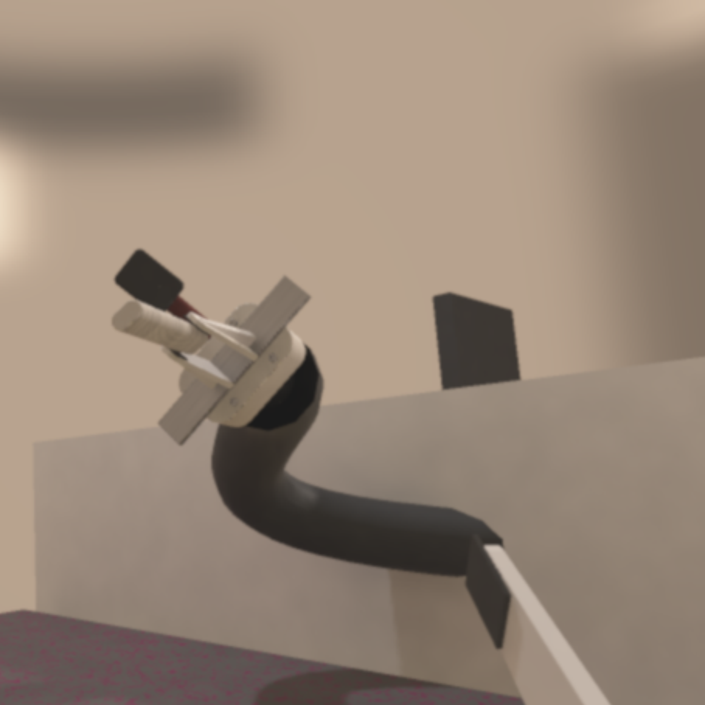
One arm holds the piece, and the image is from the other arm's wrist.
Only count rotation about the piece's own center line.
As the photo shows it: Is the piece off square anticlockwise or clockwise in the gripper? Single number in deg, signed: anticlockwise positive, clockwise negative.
-11

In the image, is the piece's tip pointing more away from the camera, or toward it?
toward
